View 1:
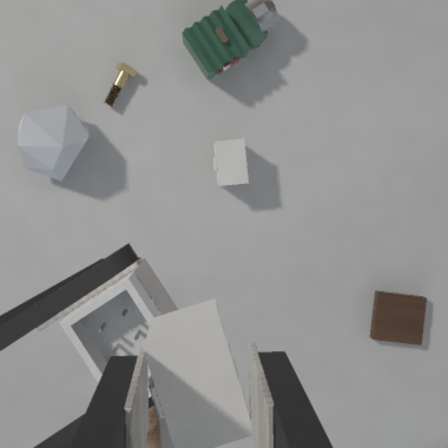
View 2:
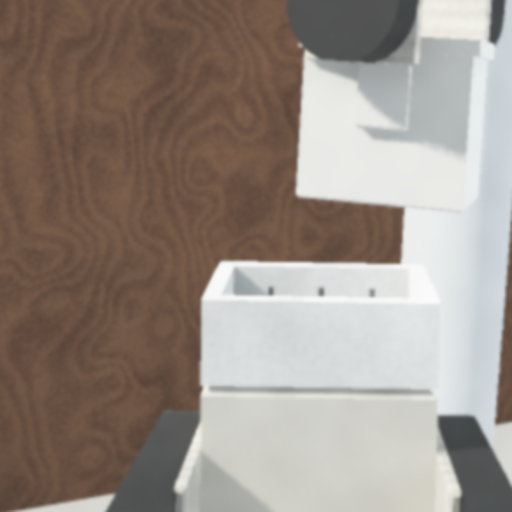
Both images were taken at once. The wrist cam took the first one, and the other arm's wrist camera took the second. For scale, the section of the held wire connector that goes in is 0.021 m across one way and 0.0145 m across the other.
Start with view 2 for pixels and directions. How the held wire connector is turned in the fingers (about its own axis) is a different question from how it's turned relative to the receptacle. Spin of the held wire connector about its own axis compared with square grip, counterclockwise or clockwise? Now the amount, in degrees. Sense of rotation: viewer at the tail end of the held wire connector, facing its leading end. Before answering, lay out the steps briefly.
Across its leading end, its midline runs from [312, 190] to [470, 206]
Square in the fingers, that would run from [321, 188] to [464, 208]
So it's rolled about 16° counterclockwise
=> counterclockwise, 16 deg

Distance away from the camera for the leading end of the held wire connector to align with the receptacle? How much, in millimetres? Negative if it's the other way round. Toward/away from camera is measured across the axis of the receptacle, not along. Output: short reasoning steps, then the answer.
View 2: leading end at [389, 198], receptacle at [321, 280]
View 1: leading end at [197, 353], receptacle at [124, 347]
Let g be the gap along the axis, d the offset away from view 2's camera, and s the offset to the right in view 2
s ≈ 8.1 mm
In view 2 it looks 10.8 mm out along the axis: 0.97 g + 0.23 d - 0.01 s = 10.8
In view 1 it looks -5.8 mm out along the axis: 0.29 g - 0.81 d + 0.5 s = -5.8
Solving: g = 7.7 mm, d = 14.9 mm
=> -14.9

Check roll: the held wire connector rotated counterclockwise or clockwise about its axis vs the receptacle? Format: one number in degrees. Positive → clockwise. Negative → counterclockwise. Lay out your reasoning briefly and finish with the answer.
Across its leading end, its midline runs from [312, 190] to [470, 206]
Matched to the receptacle, that would run from [309, 193] to [470, 203]
So it's rolled about 16° clockwise
=> 16

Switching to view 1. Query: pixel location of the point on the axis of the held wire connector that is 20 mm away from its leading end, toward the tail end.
[198, 387]

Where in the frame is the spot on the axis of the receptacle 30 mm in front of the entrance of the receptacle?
[101, 392]

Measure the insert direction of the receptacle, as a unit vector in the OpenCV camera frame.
[0.01, 0.01, 1.00]

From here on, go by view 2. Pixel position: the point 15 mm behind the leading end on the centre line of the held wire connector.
[397, 83]

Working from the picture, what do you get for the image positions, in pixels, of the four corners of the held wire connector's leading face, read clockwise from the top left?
[296, 196], [327, 185], [477, 199], [462, 213]

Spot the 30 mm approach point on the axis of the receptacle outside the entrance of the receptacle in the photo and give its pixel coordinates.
[326, 20]

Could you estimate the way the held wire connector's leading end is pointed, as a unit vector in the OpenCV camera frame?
[-0.06, 1.00, 0.07]

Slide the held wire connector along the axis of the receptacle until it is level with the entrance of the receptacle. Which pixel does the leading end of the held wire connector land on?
[388, 256]

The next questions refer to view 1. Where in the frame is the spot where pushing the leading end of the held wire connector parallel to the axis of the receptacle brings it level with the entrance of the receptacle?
[198, 344]

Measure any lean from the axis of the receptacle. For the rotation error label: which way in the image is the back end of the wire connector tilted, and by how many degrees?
Right, 2°

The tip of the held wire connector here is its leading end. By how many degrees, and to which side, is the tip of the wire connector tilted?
2° to the left
